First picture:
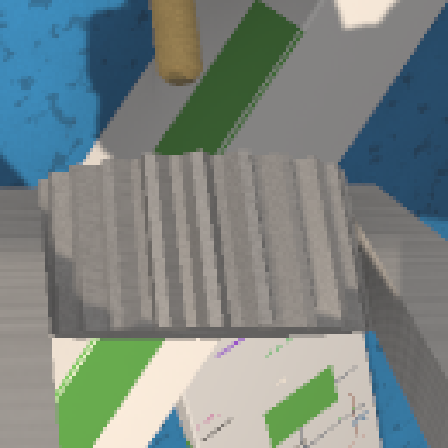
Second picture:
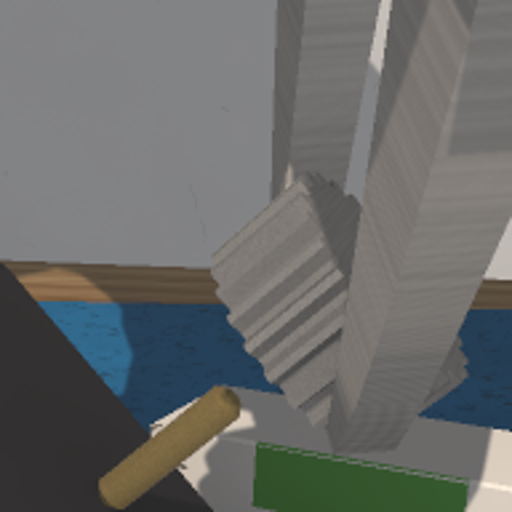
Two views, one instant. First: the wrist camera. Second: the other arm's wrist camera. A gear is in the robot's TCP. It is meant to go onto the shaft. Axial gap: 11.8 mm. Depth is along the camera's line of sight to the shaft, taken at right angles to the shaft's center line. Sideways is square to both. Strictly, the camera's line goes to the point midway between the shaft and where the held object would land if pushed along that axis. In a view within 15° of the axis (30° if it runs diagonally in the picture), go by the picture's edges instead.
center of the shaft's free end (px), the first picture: [181, 82]
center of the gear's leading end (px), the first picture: [187, 181]
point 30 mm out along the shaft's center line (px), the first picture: [210, 357]
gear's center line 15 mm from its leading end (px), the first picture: [202, 324]
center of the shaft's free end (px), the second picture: [233, 396]
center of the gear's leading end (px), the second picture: [296, 348]
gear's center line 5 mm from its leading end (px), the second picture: [323, 326]
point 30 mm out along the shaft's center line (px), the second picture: [400, 263]
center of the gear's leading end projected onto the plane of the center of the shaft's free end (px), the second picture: [232, 398]
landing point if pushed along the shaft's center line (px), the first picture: [177, 81]
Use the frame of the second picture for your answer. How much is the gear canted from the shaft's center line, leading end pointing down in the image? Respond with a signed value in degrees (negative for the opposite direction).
0.0
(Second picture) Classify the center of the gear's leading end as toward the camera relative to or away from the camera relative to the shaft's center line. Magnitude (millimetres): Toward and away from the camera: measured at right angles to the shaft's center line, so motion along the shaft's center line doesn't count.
toward, 1 mm
